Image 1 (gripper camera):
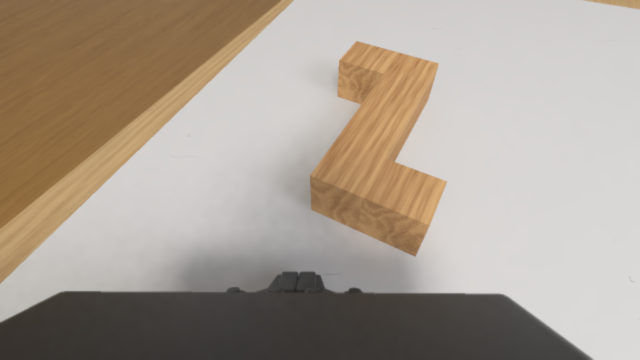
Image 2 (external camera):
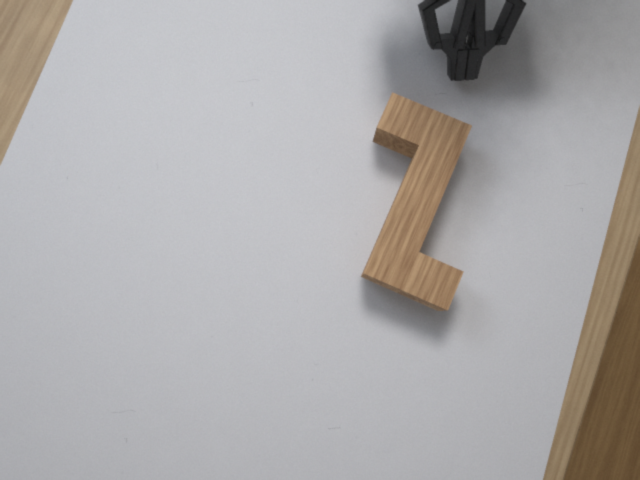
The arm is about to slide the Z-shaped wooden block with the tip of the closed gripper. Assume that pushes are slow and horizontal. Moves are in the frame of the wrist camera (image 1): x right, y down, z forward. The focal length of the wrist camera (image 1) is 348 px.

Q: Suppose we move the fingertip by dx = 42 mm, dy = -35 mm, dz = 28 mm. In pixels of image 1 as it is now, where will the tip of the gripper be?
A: (382, 204)

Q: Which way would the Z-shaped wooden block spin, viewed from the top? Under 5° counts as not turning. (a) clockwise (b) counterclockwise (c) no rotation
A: b
